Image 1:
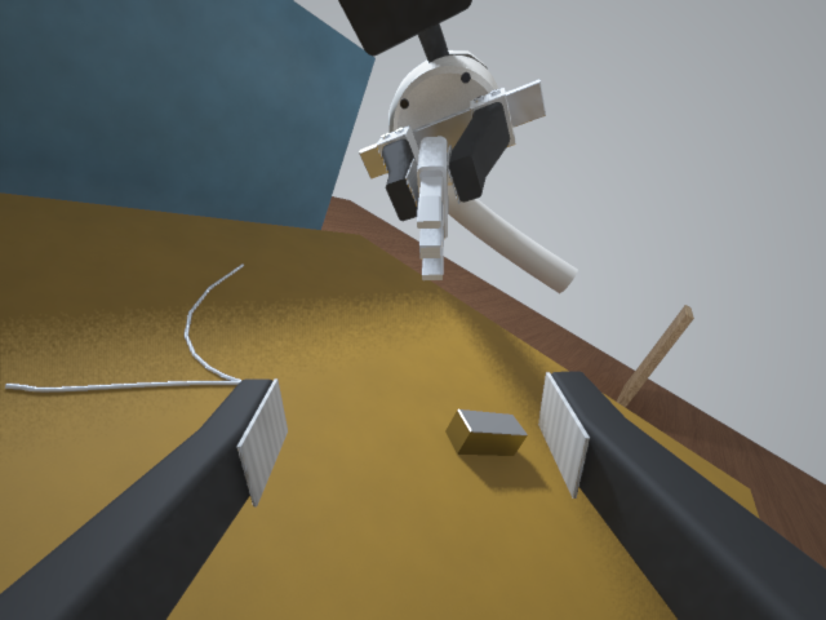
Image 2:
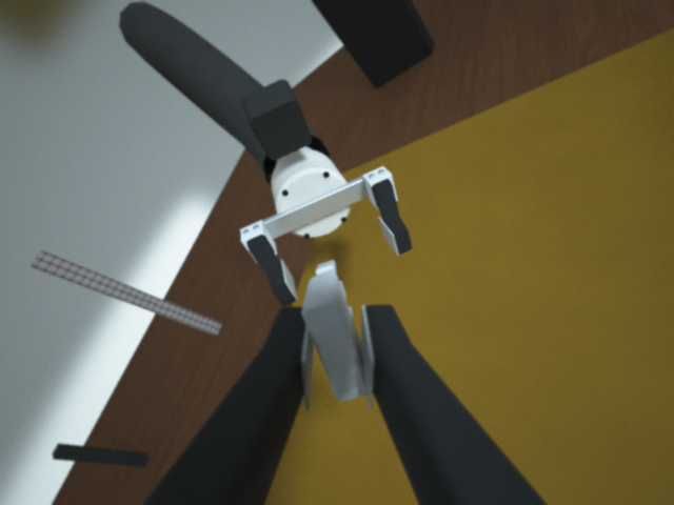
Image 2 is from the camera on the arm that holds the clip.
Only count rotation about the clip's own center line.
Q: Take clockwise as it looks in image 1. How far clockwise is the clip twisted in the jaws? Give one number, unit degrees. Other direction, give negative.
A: 18
